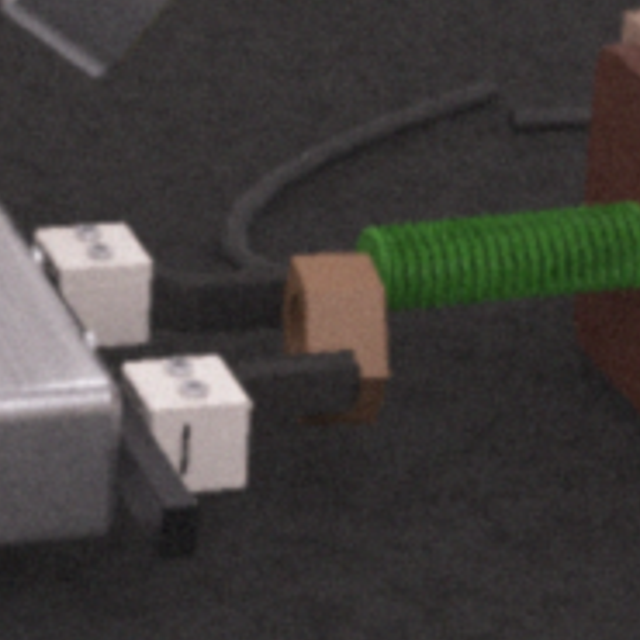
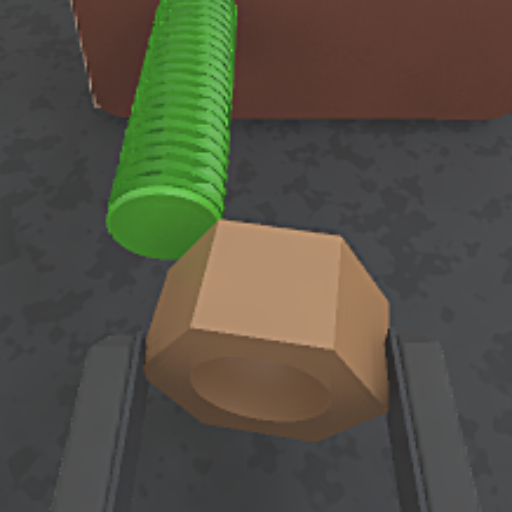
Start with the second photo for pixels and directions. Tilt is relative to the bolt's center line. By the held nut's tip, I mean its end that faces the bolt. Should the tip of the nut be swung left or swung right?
It should be swung left.
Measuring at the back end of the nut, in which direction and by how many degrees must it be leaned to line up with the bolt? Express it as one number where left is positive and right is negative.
-9°
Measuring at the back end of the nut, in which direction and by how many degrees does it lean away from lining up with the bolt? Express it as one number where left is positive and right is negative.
+9°
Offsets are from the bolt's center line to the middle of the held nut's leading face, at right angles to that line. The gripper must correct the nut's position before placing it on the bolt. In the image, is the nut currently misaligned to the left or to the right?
To the right
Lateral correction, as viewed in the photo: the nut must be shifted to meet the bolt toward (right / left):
Left
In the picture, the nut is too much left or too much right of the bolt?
Too much right
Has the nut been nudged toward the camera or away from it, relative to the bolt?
Away from it
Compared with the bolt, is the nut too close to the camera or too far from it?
Too far
